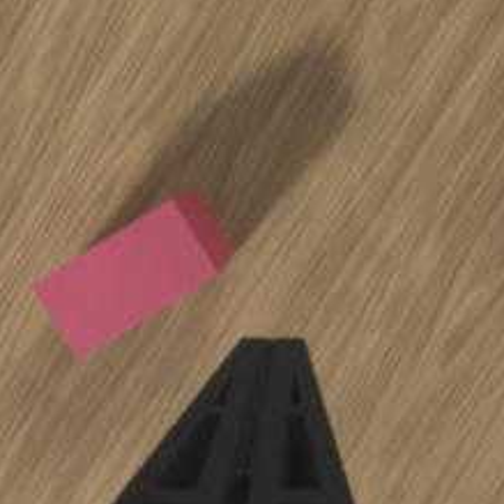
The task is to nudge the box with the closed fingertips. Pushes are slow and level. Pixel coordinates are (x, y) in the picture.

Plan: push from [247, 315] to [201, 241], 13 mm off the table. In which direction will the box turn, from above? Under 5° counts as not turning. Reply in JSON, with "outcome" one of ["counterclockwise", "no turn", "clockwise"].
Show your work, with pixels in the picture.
In the picture, it goes mostly up.
The center of mass is at [141, 267]. Projected to the push's height, it's at [149, 262].
The push's line passes right of the center of mass.
Pushing up, right of the center of mass, turns it counterclockwise.
Answer: {"outcome": "counterclockwise"}
